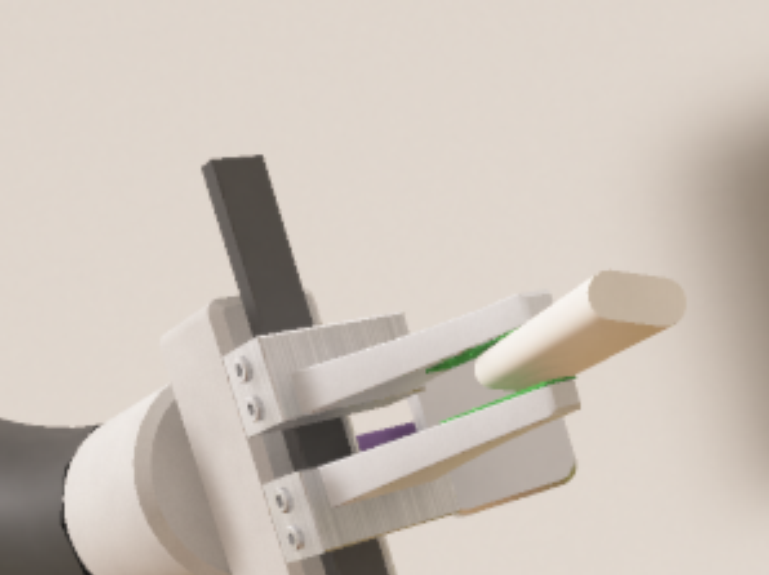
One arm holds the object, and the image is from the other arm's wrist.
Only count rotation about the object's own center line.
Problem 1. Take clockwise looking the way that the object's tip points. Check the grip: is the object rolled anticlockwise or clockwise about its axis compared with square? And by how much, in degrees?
20 degrees anticlockwise
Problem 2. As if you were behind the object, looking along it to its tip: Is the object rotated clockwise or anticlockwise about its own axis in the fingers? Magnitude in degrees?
20 degrees anticlockwise
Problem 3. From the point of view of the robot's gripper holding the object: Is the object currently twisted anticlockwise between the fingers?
Yes
